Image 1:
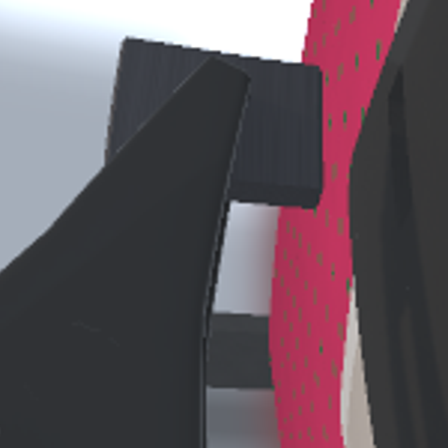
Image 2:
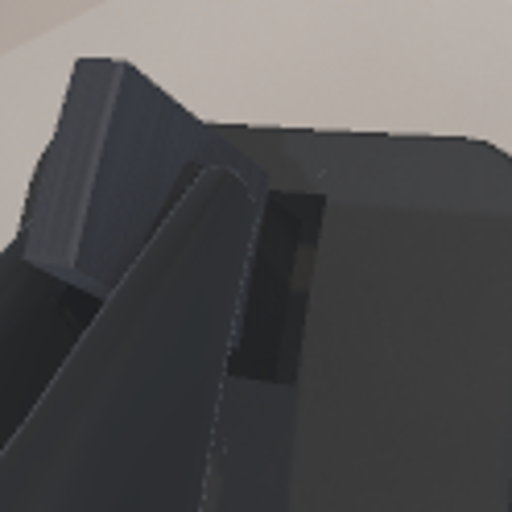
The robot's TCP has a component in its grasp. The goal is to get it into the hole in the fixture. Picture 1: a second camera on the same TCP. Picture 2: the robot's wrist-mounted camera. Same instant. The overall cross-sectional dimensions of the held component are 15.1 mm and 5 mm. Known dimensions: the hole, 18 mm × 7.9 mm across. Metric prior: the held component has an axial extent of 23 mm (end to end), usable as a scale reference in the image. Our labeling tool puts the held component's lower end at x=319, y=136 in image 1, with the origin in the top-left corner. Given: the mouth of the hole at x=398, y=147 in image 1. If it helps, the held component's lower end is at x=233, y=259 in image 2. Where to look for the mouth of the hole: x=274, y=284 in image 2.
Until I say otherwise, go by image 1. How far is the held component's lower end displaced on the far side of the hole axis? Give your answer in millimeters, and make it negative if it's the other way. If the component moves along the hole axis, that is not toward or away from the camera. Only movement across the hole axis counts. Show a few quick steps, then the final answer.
Image 1: tip at x=319, y=136, hole at x=398, y=147
Image 2: tip at x=233, y=259, hole at x=274, y=284
Let g be the gap along the axis, d the offset away from image 1's camera, and s the offset downward in image 1
s ≈ -0.4 mm
In image 1 it looks 8.8 mm out along the axis: 0.98 g + 0.22 d = 8.8
In image 2 it looks 4.1 mm out along the axis: 0.56 g + 0.81 d + 0.16 s = 4.1
Solving: g = 9.3 mm, d = -1.3 mm
Answer: -1.3
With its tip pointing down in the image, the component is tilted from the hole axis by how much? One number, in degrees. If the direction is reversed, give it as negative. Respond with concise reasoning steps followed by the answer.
Tip at x=319, y=136
20 mm back along its center line: x=140, y=113
If it were straight, that would be at x=140, y=113
The difference has a component of 0.1 px up in the image
At about 9.75 px/mm, that's 0.1 / 9.75 = 0.0 mm
Its tail end leans asin(0.0 / 20) = 0° that way
Answer: 0
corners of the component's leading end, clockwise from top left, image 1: x=322, y=71, x=324, y=186, x=319, y=203, x=316, y=91
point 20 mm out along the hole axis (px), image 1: x=224, y=128
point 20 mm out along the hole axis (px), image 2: x=152, y=211
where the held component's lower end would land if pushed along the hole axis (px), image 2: x=285, y=289
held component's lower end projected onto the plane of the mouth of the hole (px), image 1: x=401, y=144
